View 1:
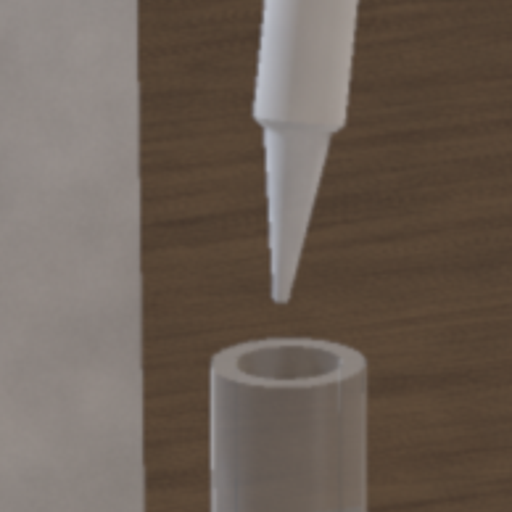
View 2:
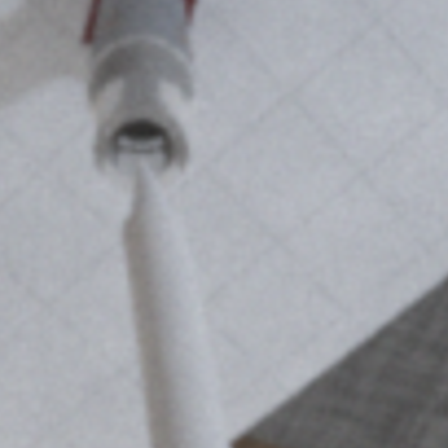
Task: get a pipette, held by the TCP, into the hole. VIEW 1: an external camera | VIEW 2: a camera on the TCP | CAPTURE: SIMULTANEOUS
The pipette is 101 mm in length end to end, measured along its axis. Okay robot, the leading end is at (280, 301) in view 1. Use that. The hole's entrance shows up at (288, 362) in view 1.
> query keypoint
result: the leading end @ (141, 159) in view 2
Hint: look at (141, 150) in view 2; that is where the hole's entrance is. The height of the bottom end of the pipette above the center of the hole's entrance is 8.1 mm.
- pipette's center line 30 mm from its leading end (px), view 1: (305, 55)
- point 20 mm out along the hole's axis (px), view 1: (287, 205)
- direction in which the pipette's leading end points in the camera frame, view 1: [-0.09, 0.98, 0.19]
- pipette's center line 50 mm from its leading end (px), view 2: (171, 336)
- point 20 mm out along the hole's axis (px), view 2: (140, 188)
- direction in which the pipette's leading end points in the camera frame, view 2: [-0.07, -0.72, 0.69]
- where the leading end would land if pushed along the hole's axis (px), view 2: (141, 145)
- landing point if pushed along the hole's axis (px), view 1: (280, 364)
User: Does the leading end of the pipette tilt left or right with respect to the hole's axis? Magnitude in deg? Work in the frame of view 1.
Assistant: left, 6.0 degrees
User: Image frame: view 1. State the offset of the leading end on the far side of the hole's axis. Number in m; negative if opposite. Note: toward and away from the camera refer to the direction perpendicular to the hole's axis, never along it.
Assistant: -0.0007
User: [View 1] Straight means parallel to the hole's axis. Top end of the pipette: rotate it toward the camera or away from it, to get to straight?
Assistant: Toward
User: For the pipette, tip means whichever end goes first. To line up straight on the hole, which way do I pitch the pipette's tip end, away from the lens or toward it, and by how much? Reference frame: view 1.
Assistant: Away from the lens, 12.9°
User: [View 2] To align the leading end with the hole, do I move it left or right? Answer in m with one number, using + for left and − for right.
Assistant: 0.0001
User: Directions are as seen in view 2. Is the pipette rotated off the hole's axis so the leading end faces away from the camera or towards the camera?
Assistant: towards
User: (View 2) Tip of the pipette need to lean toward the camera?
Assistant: No
